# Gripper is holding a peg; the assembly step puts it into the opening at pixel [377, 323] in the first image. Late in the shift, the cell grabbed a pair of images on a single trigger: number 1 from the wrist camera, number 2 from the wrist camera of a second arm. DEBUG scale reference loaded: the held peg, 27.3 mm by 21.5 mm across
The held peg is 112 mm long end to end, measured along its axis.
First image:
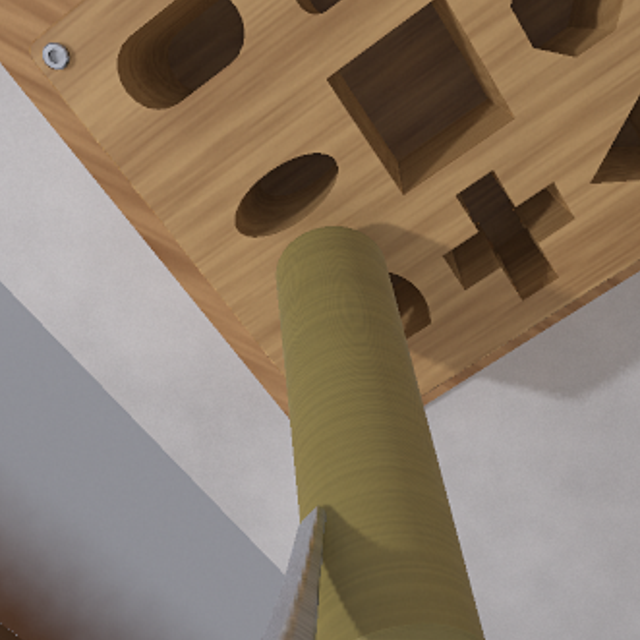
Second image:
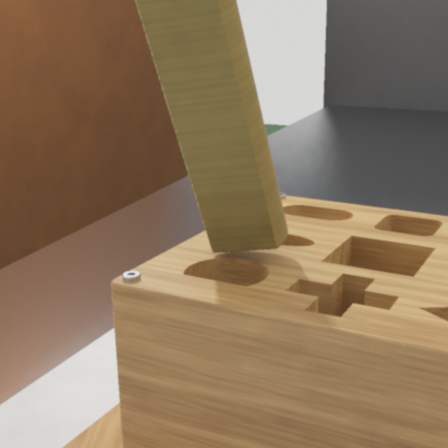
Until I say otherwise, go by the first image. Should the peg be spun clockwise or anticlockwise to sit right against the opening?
clockwise
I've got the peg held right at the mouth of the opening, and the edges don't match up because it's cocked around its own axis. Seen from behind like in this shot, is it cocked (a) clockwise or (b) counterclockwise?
b
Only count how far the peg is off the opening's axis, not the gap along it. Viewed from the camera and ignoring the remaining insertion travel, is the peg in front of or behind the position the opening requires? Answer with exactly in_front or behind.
in_front
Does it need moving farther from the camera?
Yes.
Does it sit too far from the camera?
No.
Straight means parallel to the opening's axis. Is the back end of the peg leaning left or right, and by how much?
Right, 9°
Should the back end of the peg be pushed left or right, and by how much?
Left, 9°
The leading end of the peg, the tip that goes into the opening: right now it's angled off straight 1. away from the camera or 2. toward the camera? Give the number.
2
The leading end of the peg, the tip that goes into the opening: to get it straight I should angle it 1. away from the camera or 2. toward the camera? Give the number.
1
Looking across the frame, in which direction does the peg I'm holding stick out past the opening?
To the left.
